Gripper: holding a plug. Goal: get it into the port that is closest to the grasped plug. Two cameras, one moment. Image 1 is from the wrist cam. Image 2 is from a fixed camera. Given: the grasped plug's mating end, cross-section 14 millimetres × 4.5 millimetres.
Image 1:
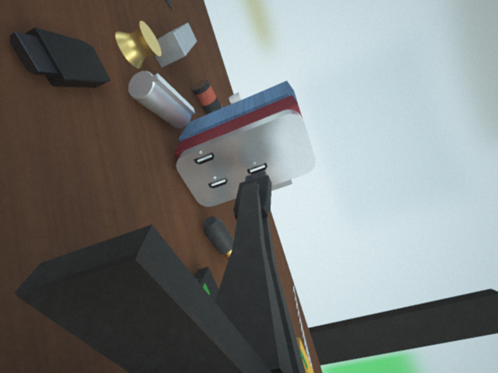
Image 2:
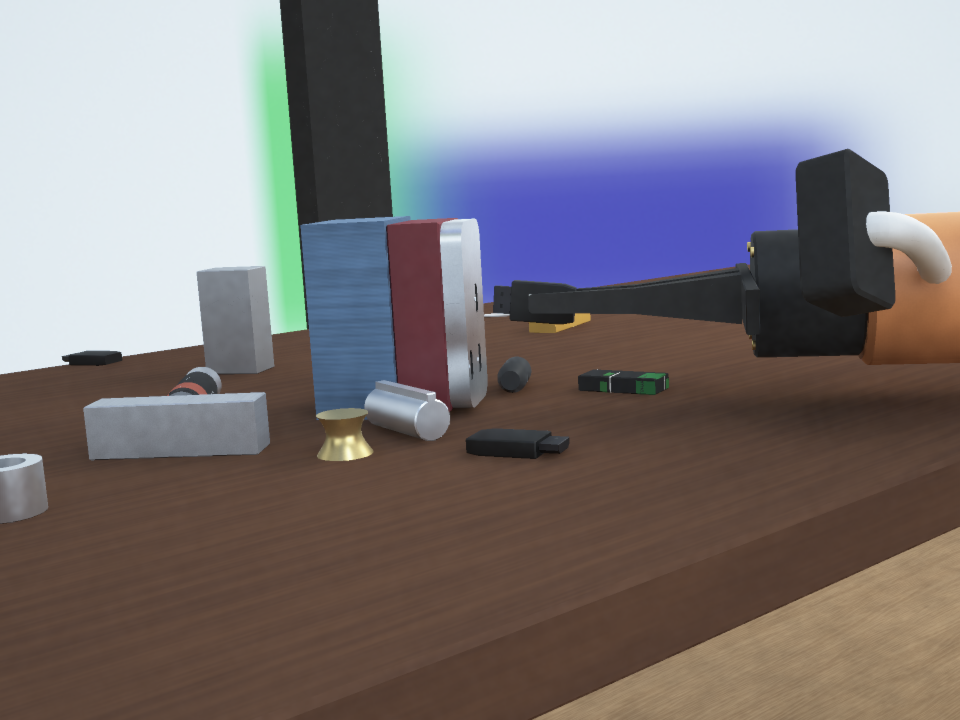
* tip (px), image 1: (256, 175)
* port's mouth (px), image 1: (257, 169)
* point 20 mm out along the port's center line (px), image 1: (258, 184)
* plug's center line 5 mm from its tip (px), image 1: (256, 179)
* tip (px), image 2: (494, 298)
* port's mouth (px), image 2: (476, 297)
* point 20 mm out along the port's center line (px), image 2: (514, 296)
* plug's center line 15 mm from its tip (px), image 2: (523, 301)
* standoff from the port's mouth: 9.3 mm
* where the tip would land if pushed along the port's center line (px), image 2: (476, 299)
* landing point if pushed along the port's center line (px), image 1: (256, 169)

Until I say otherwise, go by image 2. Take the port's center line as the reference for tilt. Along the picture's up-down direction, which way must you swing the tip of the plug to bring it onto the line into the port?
Downward

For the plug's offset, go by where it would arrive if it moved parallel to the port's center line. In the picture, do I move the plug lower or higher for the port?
Move it higher in the picture.

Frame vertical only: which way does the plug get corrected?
Toward the top

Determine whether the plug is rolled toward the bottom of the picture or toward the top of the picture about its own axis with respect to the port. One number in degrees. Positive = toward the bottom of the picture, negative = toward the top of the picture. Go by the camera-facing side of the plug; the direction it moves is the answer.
0
